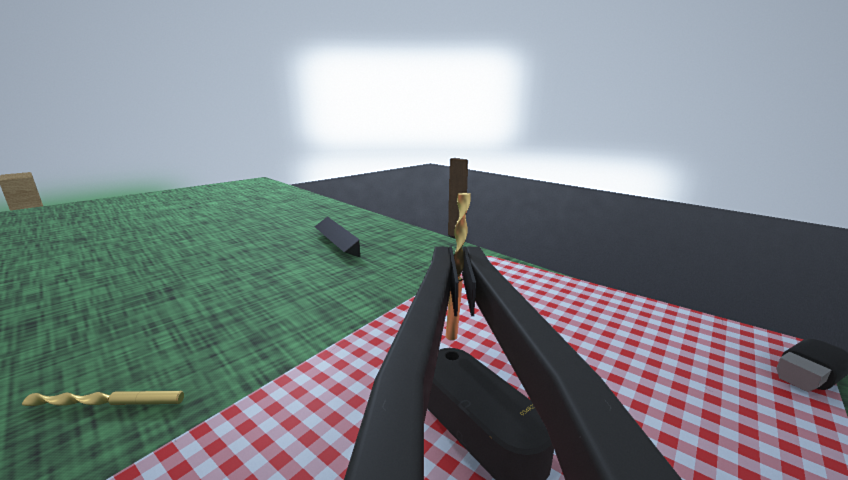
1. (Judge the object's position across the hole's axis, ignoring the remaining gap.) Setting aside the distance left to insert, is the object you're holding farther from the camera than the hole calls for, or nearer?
Farther

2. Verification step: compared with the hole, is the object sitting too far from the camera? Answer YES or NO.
YES

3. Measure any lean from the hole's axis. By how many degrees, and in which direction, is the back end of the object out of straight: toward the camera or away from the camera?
2°, away from the camera

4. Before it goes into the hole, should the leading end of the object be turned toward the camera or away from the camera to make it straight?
away

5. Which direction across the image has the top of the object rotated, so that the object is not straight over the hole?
Right
